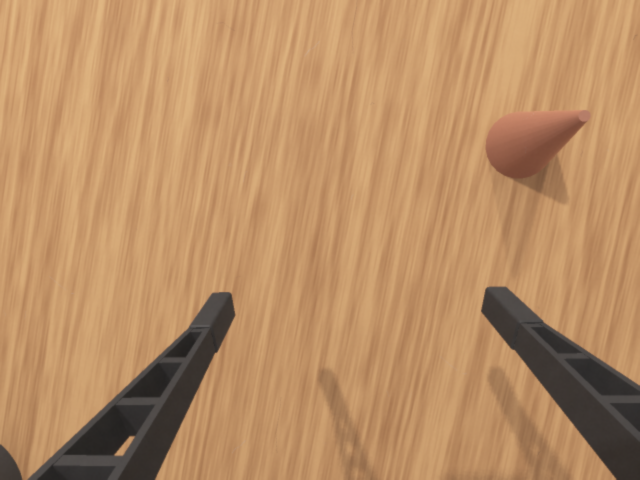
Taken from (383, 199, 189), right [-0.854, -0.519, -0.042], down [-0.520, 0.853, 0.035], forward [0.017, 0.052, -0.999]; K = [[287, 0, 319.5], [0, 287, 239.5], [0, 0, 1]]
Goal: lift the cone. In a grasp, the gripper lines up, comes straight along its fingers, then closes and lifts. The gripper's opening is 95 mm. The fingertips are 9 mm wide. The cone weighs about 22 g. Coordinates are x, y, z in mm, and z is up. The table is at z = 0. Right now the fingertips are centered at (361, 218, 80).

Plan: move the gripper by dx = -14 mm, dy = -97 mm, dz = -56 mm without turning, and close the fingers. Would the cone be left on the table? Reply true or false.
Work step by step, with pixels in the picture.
Open fingertips: (374, 148) and (546, 141)
Their height above the table: 23 mm
Way in: a finger hits the cone at (575, 130).
Answer: true
